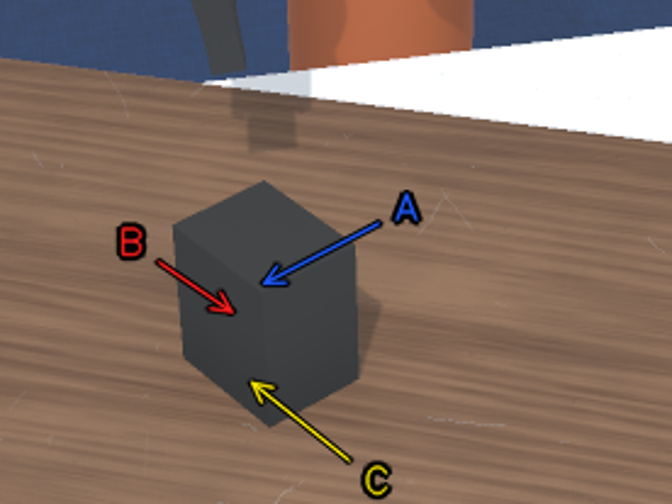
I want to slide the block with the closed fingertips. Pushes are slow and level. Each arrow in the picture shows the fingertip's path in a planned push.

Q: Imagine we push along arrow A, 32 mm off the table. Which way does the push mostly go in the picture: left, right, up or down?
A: left

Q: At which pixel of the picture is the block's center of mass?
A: [266, 303]

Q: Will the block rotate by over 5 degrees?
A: Yes.
